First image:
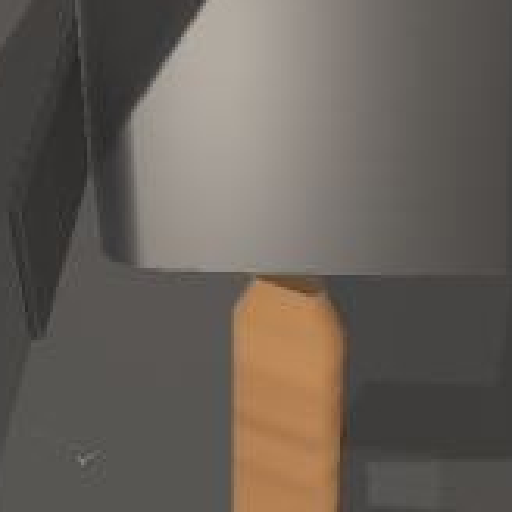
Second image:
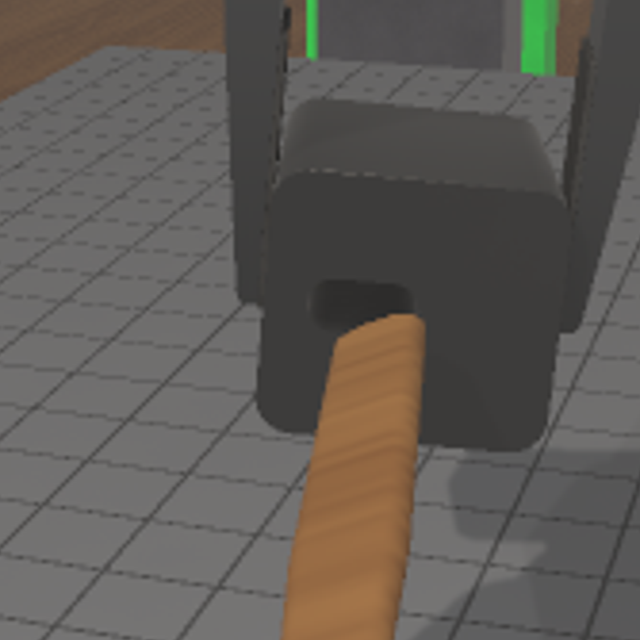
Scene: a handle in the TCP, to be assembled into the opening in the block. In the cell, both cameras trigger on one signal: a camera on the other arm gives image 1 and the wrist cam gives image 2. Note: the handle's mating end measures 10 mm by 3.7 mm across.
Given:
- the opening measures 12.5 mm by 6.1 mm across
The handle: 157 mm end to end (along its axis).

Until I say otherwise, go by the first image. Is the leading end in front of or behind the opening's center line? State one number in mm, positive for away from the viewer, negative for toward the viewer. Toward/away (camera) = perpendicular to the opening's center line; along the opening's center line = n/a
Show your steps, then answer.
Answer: The first image: leading end at (289, 281), opening at (261, 167)
The second image: leading end at (381, 329), opening at (362, 307)
Let g be the gap along the axis, d the offset away from the first image's camera, and s the offset to the right in the first image
s ≈ 1.8 mm
In the first image it looks 9.5 mm out along the axis: 0.87 g - 0.5 d = 9.5
In the second image it looks 2.2 mm out along the axis: 0.3 g + 0.94 d + 0.17 s = 2.2
Solving: g = 10.2 mm, d = -1.2 mm
So: -1.2

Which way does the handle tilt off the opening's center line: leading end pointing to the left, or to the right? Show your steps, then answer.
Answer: Leading end at (289, 281)
10 mm back along its center line: (287, 376)
If it were straight, that would be at (293, 376)
The difference has a component of 6.0 px to the left
At about 12.04 px/mm, that's 6.0 / 12.04 = 0.5 mm
Its rear end leans asin(0.5 / 10) = 3° that way, so its leading end points to the right
So: right

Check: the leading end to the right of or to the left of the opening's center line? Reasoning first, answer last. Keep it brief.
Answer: Leading end at (289, 281), opening at (261, 167)
Gap along the axis ≈ 10.2 mm
Pushed straight in, it lands at (285, 174)
Its miss has a component of 23.6 px to the right
Scale that way ≈ 12.82 px/mm
Offset = 23.6 / 12.82 = 1.8 mm
So: right

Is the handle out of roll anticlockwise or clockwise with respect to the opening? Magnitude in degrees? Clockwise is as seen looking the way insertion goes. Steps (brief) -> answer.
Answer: Across its leading end, its midline runs from (257, 270) to (321, 292)
Matched to the opening, that would run from (252, 279) to (326, 283)
So it's rolled about 26° anticlockwise
So: anticlockwise, 26°

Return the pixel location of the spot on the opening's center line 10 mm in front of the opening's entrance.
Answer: (265, 271)

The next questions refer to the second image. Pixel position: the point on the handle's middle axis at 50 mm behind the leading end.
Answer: (355, 515)

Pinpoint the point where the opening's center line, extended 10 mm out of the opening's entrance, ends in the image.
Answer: (362, 336)

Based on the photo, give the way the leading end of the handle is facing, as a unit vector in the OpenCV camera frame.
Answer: [0.02, -0.27, 0.96]

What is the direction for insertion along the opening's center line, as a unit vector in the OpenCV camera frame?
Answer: [-0.03, -0.28, 0.96]

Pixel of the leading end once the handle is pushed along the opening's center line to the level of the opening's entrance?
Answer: (381, 300)

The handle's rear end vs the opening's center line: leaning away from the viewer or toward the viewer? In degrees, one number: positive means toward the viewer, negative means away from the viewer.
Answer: 0
